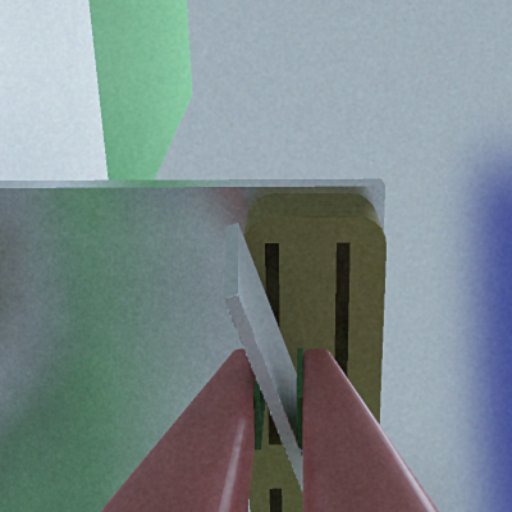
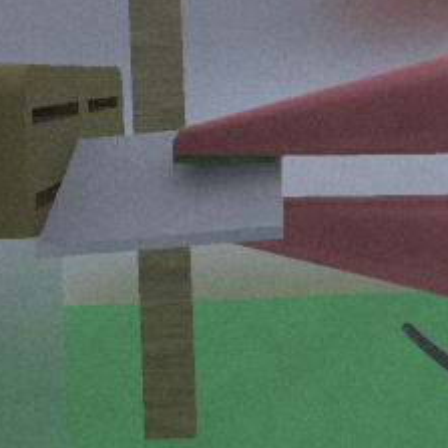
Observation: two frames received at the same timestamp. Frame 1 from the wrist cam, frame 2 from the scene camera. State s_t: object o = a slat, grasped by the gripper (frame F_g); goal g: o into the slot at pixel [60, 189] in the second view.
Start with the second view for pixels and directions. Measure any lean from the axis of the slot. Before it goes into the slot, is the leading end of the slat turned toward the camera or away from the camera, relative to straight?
away
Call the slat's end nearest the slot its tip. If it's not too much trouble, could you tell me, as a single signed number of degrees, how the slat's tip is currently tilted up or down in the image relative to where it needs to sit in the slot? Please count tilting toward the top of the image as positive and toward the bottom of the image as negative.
-3°
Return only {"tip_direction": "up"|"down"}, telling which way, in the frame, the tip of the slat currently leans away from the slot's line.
{"tip_direction": "down"}
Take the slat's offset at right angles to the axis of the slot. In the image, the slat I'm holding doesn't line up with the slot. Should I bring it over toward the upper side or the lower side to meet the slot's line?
upper
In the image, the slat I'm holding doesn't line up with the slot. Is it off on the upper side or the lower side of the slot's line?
lower
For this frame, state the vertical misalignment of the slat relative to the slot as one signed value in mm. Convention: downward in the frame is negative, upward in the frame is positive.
-0.9 mm
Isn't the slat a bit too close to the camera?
Yes
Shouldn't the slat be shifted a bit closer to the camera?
No
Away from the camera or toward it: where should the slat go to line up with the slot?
Away from it
